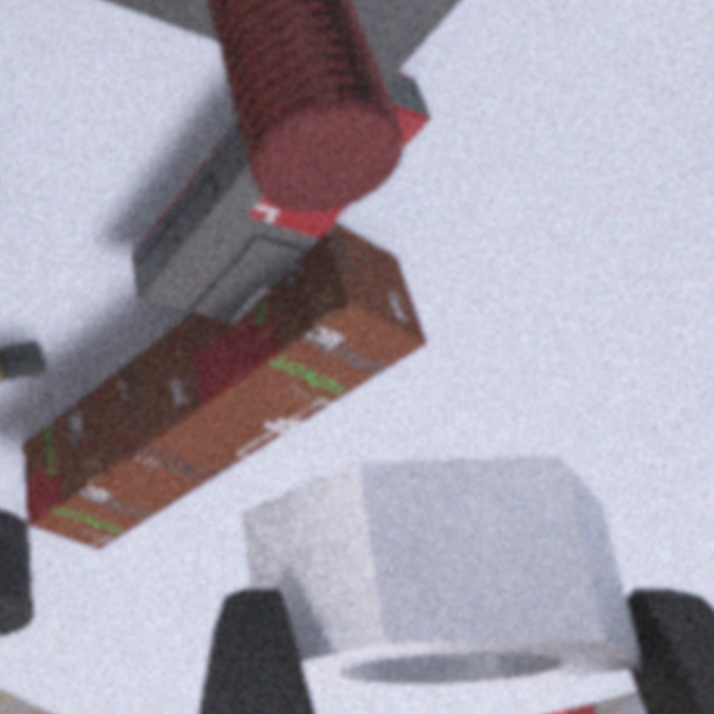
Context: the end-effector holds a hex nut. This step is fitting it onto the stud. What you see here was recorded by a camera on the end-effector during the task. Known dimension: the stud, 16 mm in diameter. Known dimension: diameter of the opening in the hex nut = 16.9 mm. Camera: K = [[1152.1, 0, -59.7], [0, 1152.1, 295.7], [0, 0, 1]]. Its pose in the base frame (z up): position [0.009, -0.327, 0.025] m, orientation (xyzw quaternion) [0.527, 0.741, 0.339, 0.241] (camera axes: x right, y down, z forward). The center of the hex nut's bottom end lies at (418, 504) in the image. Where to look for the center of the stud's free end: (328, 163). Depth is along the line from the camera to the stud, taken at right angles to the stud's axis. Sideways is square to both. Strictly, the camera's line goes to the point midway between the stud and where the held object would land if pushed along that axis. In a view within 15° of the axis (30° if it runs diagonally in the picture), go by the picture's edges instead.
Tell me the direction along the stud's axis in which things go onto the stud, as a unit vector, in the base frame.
[0.00, 0.00, -1.00]
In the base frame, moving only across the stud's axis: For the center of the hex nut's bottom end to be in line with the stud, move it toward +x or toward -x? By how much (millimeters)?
4 mm -x
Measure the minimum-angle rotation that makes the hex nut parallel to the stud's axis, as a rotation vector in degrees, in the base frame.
[4, -14, 0]
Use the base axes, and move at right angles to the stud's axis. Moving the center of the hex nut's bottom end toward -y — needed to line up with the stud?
yes
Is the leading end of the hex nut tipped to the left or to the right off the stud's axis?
right
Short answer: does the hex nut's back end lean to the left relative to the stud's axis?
yes
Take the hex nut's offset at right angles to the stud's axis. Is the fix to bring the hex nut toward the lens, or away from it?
Toward the lens, 4 mm.
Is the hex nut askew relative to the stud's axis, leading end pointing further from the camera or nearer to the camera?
nearer
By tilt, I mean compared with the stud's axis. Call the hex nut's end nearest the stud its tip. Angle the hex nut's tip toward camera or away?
away
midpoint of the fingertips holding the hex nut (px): (448, 601)
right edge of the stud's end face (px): (400, 140)
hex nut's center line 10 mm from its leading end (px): (439, 623)
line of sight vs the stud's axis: 46°
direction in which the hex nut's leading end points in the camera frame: [0.01, -0.90, 0.44]
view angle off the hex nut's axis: 75°
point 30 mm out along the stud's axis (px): (404, 396)
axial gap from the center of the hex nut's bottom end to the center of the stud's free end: 38 mm
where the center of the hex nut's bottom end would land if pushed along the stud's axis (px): (321, 192)
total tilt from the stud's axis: 15°
